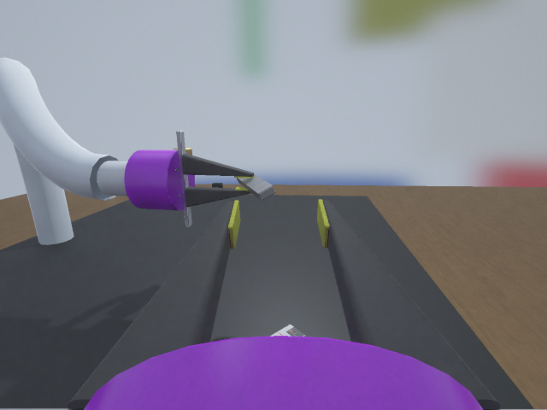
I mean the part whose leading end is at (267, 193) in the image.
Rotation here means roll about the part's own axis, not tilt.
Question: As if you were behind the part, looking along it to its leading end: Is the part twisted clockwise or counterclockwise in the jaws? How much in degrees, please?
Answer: Clockwise, 24°
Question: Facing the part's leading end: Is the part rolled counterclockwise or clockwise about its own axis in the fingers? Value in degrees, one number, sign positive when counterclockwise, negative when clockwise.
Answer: 24
